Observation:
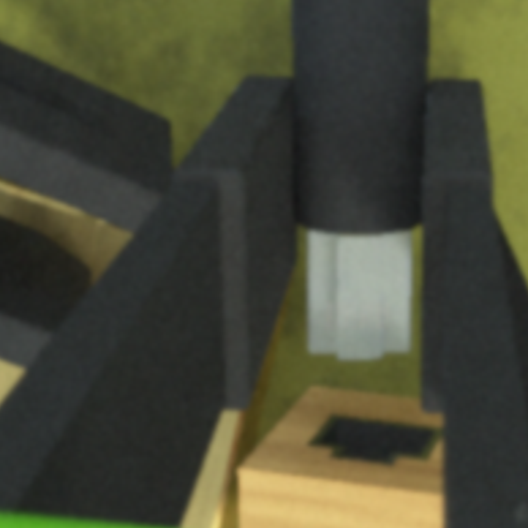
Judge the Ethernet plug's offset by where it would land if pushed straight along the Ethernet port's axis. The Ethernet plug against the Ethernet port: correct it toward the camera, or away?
toward the camera

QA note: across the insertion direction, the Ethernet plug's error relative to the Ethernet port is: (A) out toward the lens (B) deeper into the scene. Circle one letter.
B

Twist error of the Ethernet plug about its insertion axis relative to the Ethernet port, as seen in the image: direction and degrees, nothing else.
counterclockwise 18°

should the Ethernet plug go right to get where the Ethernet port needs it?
yes

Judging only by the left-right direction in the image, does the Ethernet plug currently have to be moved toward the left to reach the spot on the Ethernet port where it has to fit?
No

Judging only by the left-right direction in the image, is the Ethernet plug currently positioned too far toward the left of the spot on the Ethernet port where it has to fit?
Yes
